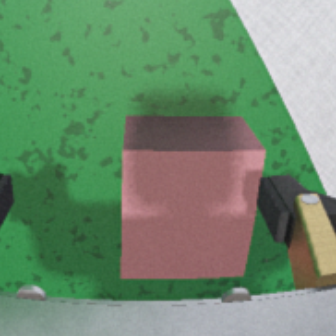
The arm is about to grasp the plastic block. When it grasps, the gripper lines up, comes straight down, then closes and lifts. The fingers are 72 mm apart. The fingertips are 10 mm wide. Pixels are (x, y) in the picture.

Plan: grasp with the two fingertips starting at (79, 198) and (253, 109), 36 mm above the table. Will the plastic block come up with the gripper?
No.
